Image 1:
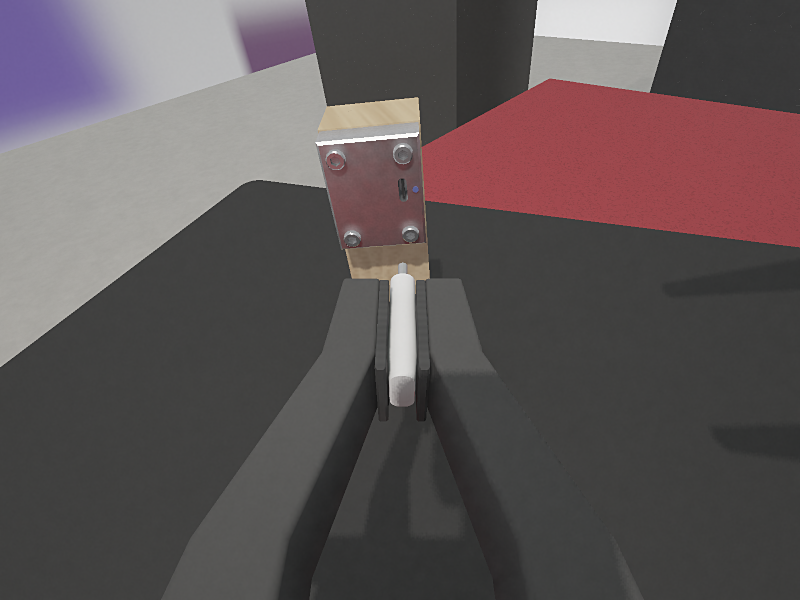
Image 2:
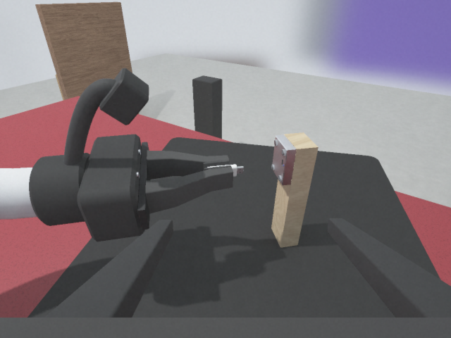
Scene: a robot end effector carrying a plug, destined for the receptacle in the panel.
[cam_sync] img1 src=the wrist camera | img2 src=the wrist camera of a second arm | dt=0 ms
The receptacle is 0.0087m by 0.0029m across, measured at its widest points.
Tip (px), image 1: [402, 274]
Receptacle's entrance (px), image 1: [402, 190]
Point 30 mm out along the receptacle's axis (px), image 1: [402, 242]
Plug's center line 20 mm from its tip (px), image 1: [402, 328]
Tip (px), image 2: [243, 169]
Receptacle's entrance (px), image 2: [282, 163]
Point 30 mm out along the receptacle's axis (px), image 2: [253, 166]
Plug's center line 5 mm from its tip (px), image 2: [238, 170]
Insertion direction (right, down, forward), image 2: [0.98, -0.10, 0.17]
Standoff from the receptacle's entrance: 40.1 mm
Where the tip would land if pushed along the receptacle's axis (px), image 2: [281, 165]
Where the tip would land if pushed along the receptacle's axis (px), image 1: [402, 199]

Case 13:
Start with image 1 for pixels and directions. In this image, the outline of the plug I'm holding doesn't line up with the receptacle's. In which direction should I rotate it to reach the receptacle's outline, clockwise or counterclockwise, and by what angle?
Counterclockwise, 5°.

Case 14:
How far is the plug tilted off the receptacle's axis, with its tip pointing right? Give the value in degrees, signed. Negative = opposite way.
0

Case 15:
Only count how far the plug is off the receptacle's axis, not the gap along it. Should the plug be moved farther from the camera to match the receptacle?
No

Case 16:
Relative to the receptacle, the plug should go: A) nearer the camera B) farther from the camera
A

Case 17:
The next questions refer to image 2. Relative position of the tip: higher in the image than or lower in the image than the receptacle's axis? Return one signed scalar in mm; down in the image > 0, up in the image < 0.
2.6
